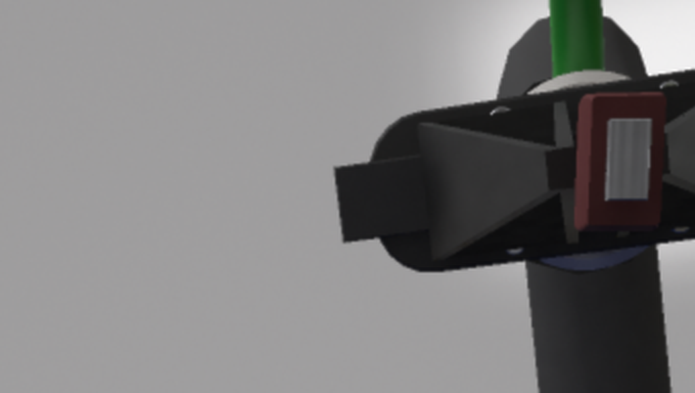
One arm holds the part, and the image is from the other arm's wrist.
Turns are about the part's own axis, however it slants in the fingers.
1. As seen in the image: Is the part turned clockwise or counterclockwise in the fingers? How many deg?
clockwise, 7°
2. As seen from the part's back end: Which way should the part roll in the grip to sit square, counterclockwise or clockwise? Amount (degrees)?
clockwise, 7°
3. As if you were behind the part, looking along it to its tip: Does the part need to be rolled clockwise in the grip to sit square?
yes
